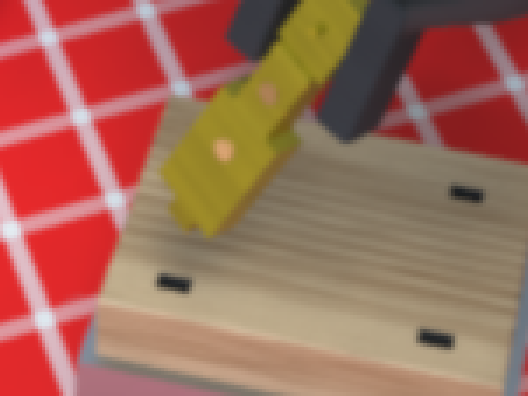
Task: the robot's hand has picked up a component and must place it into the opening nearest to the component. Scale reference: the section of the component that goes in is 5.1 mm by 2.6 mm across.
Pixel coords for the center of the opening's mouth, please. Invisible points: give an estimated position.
(174, 283)

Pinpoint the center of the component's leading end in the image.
(181, 218)

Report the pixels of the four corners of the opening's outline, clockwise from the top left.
(159, 273), (192, 280), (188, 293), (155, 286)

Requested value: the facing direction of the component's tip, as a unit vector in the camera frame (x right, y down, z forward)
[-0.41, 0.64, 0.65]

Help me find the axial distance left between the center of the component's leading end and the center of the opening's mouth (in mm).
17.6

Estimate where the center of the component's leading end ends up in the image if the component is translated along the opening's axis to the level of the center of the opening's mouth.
(176, 294)

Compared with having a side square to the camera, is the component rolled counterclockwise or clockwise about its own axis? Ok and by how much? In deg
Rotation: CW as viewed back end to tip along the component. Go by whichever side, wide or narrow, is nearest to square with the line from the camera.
Can't tell exactly from this view: somewhere between 29.0° clockwise and 6.0° counterclockwise. A closer look or another angle would help.

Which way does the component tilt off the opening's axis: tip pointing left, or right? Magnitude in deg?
23.1° left

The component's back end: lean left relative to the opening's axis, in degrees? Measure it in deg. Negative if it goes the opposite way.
-23.1

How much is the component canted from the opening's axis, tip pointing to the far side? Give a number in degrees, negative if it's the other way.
5.3

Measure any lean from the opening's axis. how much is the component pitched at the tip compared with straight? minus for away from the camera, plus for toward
-5.3°

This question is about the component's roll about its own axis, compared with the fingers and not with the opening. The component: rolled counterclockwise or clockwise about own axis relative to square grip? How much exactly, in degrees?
Hard to tell from this view: probably between 14.0° clockwise and 20.0° counterclockwise. I'd look again from closer, or from another side.

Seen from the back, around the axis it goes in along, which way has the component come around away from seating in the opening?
Clockwise

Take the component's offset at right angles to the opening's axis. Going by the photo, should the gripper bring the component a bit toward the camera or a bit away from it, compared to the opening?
A bit away from the camera, 2.2 mm.
